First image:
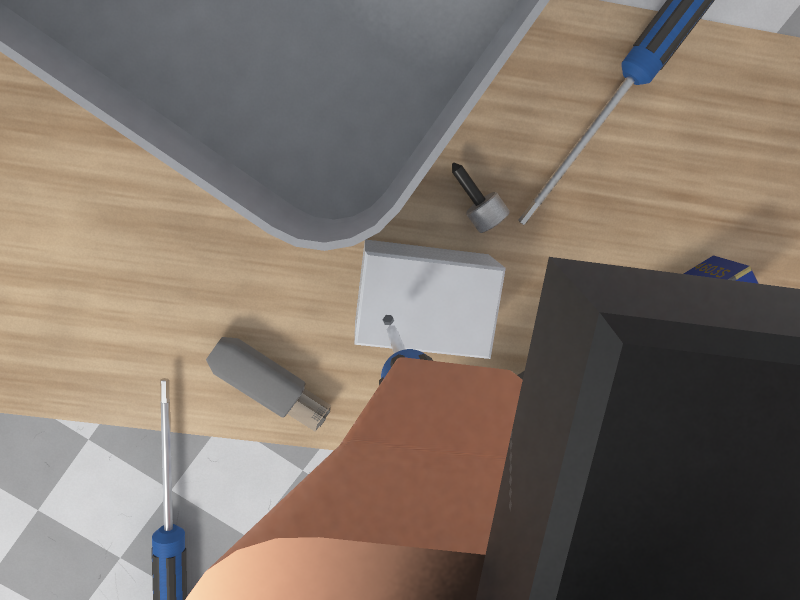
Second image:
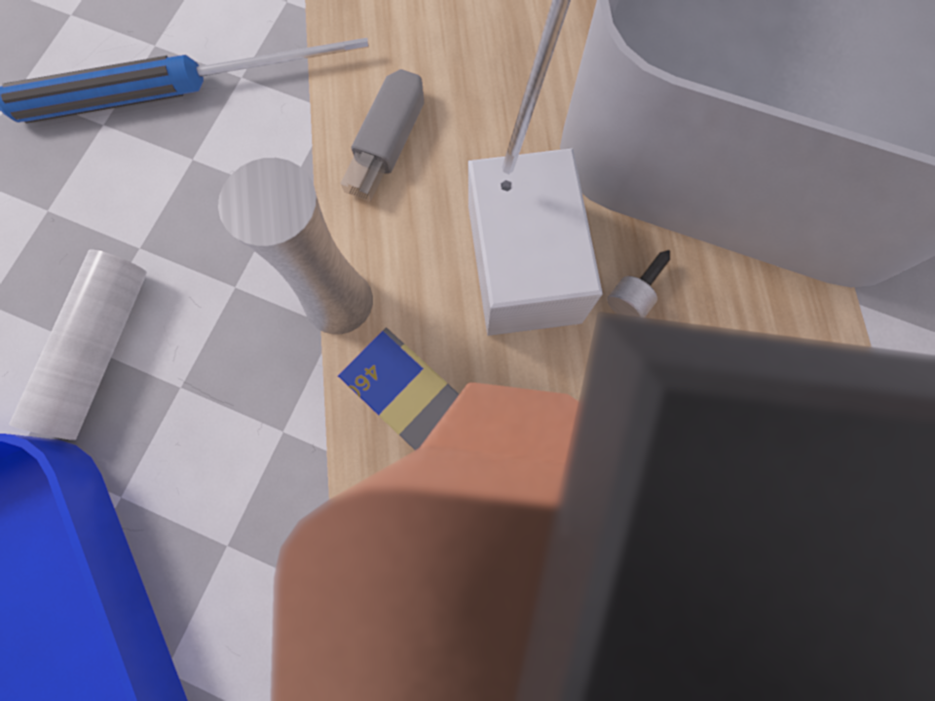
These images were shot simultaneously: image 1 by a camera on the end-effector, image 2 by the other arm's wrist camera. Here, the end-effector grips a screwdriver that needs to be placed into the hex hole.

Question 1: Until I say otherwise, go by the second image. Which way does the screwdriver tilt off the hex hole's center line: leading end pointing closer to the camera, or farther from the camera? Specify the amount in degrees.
Closer, 1.9°

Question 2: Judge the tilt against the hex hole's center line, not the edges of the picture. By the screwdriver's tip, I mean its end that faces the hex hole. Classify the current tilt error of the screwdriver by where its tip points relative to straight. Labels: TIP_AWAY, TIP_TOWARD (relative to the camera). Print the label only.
TIP_TOWARD

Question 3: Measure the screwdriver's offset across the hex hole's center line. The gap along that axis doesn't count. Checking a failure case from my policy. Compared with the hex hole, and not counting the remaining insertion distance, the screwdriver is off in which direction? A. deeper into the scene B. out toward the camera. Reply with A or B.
B

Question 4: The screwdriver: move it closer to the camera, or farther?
Farther

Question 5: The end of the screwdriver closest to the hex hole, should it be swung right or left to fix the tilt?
It should be swung right.
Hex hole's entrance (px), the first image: [388, 320]
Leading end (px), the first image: [391, 329]
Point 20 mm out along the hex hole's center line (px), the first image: [390, 334]
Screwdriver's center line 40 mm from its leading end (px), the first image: [399, 350]
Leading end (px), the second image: [507, 169]
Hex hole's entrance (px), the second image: [506, 185]
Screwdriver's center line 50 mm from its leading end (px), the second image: [546, 46]
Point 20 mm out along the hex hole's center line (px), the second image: [510, 150]
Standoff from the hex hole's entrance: 11.3 mm
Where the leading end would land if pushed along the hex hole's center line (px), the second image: [505, 188]
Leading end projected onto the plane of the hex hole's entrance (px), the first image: [390, 321]
